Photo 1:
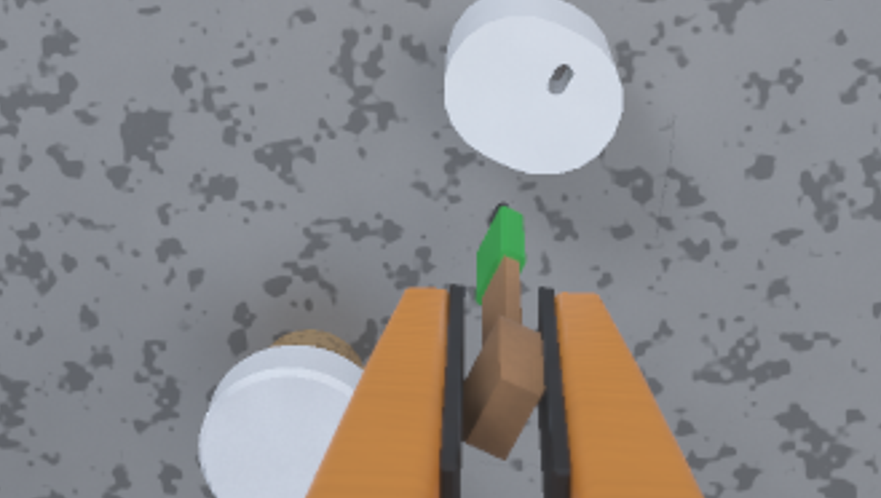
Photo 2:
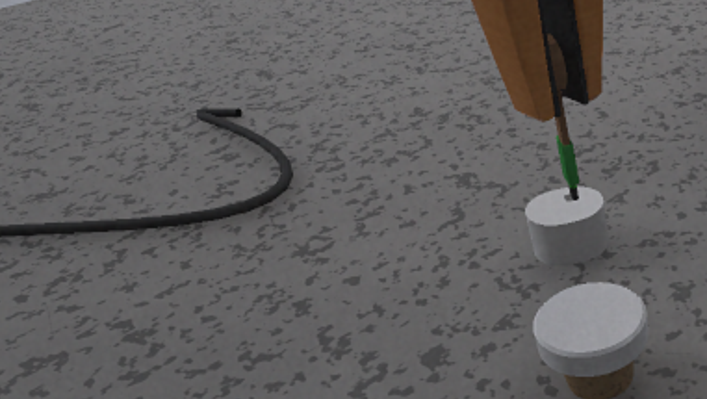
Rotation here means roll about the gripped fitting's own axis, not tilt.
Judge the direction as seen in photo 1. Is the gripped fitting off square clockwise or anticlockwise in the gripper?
clockwise
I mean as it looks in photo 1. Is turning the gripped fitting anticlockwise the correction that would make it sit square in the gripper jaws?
yes
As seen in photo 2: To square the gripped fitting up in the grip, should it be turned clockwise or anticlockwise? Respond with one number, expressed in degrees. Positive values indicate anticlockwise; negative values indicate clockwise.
25
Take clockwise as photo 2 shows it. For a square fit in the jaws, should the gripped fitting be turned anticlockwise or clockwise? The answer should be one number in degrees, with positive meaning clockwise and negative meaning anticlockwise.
-25
